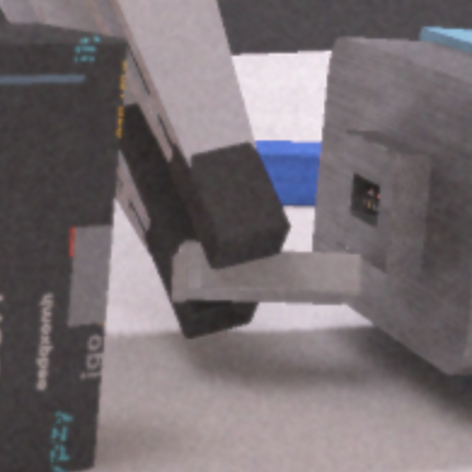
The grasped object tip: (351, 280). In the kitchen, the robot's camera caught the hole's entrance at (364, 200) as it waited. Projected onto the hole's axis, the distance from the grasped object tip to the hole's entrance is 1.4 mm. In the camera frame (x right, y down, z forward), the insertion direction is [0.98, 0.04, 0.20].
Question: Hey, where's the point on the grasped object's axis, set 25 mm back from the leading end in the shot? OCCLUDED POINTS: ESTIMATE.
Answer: (195, 273)
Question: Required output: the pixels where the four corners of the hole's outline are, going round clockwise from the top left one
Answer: (353, 172), (380, 186), (376, 229), (349, 213)
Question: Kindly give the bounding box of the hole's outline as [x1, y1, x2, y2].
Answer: [349, 172, 380, 229]
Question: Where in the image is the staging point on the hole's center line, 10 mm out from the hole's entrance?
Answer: (304, 197)
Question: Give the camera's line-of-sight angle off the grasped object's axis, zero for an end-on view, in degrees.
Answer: 76.1 deg
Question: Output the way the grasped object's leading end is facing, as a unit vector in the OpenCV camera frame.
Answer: [0.99, 0.05, 0.11]
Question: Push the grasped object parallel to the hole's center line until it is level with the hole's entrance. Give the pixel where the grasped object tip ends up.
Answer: (360, 280)
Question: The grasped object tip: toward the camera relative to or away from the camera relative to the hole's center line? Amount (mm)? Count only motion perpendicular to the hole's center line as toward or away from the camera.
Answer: away, 1 mm
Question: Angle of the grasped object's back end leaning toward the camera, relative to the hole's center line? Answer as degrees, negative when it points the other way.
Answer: -5.2
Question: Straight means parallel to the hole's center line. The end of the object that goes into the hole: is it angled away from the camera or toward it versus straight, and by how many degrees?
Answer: Toward the camera, 5.2°
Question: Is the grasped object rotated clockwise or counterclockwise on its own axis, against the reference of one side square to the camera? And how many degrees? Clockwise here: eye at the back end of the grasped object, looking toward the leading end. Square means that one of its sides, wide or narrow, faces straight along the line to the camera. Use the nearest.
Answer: counterclockwise, 9.0 deg
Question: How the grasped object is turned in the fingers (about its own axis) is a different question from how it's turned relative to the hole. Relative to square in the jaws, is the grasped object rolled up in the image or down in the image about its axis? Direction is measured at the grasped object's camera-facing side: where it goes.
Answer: down
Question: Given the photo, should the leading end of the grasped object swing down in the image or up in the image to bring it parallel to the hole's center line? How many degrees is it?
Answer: up, 0.6 deg
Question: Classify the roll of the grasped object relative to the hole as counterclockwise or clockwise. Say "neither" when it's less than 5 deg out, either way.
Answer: counterclockwise
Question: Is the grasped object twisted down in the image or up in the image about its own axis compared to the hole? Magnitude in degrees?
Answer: up, 20.1 deg
